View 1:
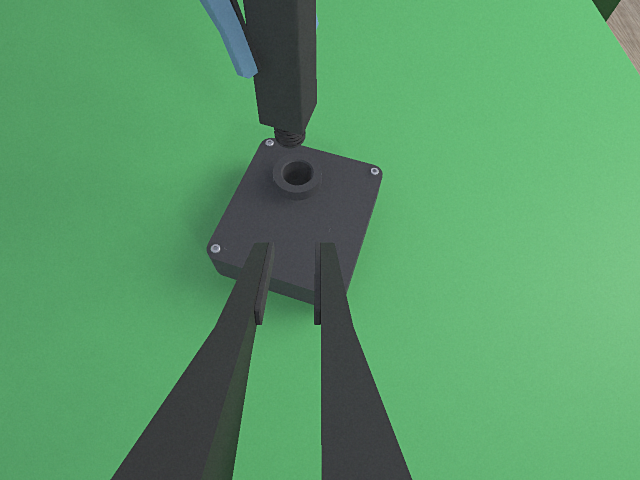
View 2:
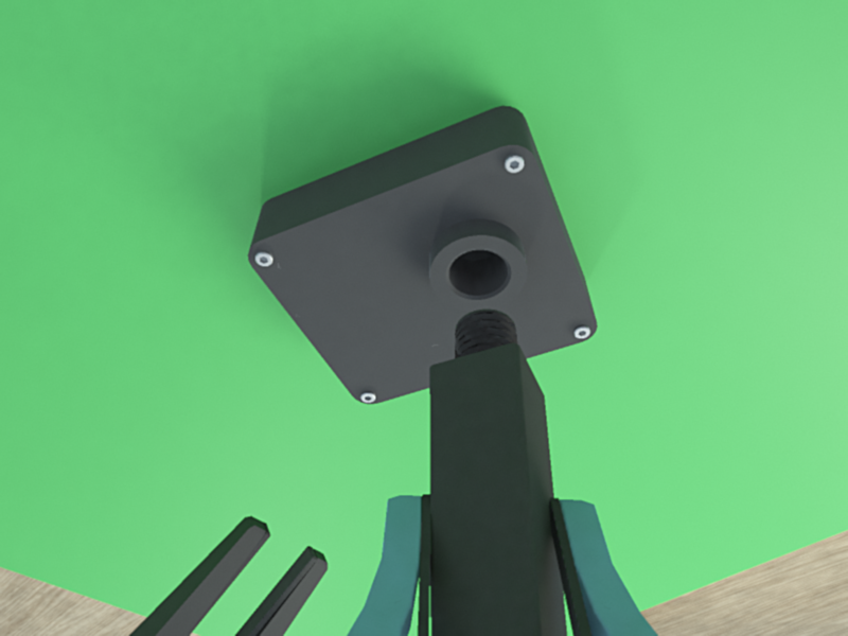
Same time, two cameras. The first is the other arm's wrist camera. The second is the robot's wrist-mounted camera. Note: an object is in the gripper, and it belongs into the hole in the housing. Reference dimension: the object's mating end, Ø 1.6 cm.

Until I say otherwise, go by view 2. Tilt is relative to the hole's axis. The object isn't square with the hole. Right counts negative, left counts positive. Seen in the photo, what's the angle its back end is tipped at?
2°
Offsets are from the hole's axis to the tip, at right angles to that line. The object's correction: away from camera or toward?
Away from the camera.
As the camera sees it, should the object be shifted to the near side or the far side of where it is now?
the far side
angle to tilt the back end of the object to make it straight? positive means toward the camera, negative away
+2°
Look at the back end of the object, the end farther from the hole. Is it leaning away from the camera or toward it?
Away
